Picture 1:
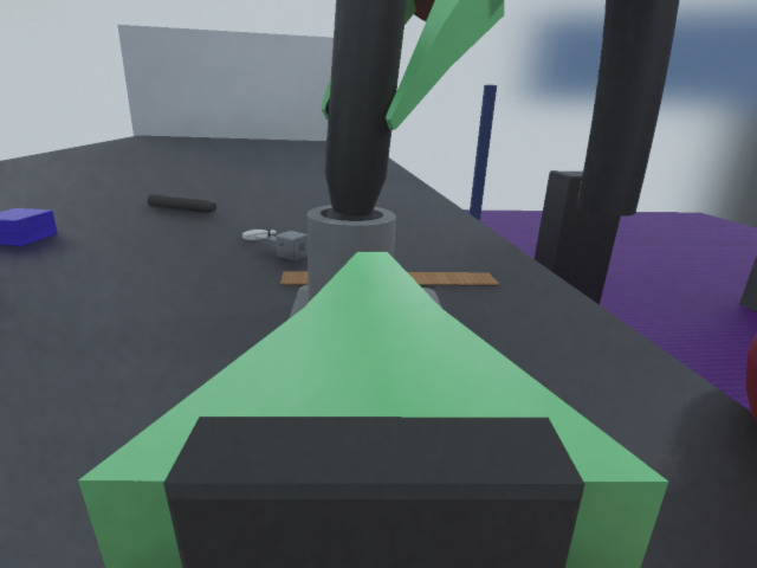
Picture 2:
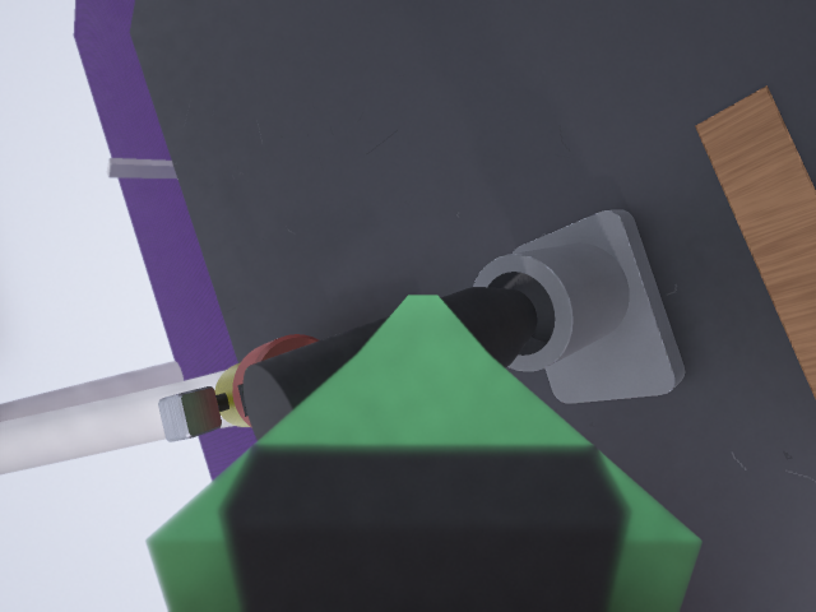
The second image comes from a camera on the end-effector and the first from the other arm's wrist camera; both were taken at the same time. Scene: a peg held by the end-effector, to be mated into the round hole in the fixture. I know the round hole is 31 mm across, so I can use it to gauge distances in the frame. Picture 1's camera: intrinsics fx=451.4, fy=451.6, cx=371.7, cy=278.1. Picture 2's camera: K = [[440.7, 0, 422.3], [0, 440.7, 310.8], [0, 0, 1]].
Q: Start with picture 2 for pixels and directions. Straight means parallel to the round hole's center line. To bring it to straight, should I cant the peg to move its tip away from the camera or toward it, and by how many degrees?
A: Tip away from the camera, 2.8°

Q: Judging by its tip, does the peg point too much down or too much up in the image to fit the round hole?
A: up

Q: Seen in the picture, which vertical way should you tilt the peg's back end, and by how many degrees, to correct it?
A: Up, 3.8°

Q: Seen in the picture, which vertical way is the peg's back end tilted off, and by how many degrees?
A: Down, 3.8°
